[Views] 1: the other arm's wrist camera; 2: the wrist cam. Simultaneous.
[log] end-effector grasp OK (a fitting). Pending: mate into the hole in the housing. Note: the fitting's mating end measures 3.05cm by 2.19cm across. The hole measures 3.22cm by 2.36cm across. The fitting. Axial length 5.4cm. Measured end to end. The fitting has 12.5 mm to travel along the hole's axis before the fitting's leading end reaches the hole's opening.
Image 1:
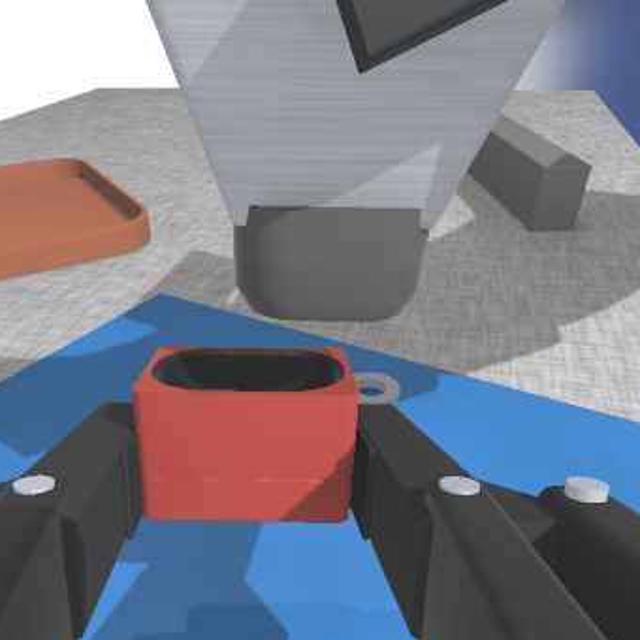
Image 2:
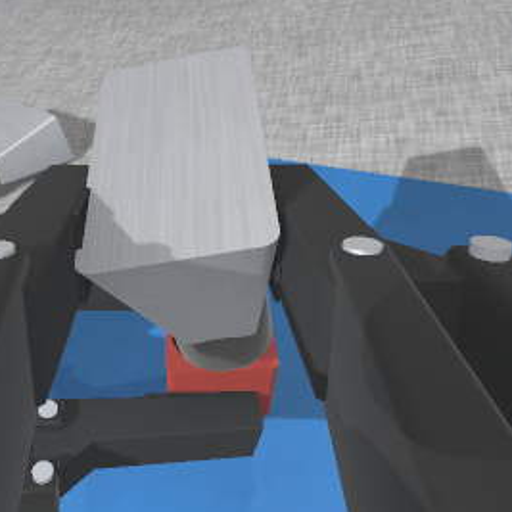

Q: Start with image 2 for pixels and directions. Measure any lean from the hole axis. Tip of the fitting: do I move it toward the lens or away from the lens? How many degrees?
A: Toward the lens, 2°
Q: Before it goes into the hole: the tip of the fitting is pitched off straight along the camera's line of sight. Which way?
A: Away from the lens
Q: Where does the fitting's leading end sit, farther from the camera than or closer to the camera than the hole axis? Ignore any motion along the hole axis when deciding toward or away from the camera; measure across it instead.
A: closer
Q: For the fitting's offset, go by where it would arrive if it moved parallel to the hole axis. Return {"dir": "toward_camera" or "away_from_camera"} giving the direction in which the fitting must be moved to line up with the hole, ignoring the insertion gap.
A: {"dir": "away_from_camera"}
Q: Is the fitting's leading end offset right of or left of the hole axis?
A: right
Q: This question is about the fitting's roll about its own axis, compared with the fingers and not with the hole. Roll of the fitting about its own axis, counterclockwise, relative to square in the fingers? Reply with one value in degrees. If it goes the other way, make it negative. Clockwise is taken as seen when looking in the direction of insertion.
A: 0
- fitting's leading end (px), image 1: [324, 297]
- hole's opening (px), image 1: [248, 367]
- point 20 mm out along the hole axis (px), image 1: [248, 250]
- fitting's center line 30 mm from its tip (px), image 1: [339, 94]
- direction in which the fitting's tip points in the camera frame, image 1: [0.00, 0.79, 0.61]
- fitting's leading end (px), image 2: [226, 322]
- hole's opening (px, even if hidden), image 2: [217, 312]
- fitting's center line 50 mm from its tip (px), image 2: [180, 160]
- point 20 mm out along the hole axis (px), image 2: [220, 261]
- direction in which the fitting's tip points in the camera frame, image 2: [0.19, 0.69, 0.70]
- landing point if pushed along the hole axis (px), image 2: [223, 352]
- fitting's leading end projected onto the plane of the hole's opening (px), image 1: [321, 367]
